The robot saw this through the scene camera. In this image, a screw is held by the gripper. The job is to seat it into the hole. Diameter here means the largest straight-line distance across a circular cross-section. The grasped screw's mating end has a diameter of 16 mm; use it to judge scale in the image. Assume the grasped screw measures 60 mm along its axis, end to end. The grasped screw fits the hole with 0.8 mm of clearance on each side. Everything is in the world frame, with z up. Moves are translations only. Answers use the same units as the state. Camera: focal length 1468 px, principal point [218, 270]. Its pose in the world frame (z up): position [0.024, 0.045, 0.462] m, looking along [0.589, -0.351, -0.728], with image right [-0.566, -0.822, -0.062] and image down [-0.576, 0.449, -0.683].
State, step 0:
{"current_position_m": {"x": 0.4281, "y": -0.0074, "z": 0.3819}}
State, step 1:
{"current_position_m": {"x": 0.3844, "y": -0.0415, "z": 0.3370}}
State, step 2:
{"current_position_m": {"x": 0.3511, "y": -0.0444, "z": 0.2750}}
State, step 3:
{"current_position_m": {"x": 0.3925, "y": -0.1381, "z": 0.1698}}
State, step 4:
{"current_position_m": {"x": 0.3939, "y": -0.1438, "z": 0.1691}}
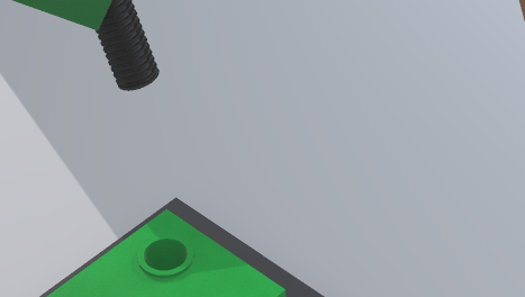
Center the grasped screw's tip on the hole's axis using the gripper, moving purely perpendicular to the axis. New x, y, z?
{"x": 0.3953, "y": -0.1463, "z": 0.1691}

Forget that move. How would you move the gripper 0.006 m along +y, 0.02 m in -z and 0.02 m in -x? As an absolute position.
{"x": 0.3739, "y": -0.1378, "z": 0.1491}
